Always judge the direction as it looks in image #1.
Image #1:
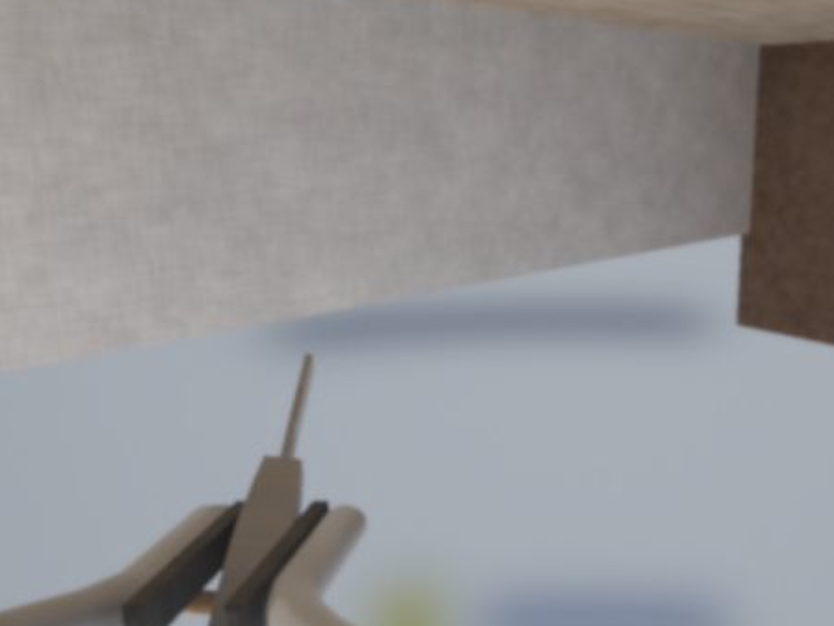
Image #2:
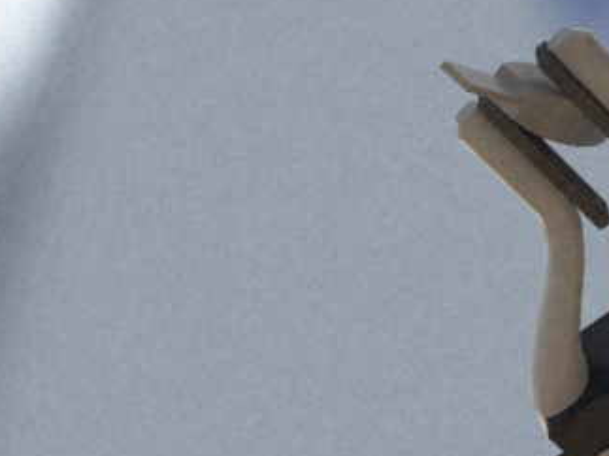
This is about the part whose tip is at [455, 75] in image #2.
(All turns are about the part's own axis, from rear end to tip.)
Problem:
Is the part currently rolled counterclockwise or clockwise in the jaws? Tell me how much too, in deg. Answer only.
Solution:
Clockwise, 14 degrees

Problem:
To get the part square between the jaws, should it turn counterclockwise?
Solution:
Yes
